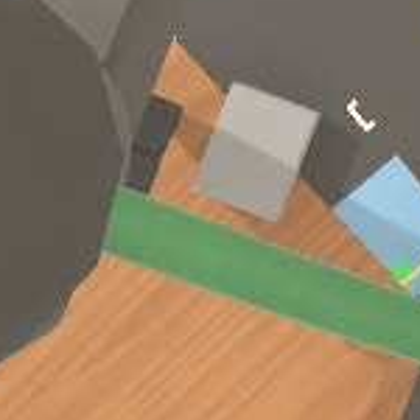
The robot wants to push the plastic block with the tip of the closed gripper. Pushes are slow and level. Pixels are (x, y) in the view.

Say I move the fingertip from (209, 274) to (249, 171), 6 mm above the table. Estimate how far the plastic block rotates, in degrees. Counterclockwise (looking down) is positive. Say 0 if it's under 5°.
0
